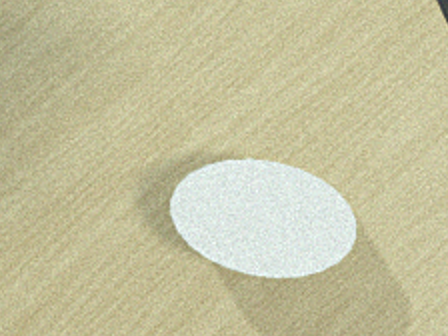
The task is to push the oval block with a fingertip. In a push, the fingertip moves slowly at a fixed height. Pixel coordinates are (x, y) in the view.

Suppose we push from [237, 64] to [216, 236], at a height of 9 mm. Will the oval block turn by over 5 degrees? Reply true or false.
true
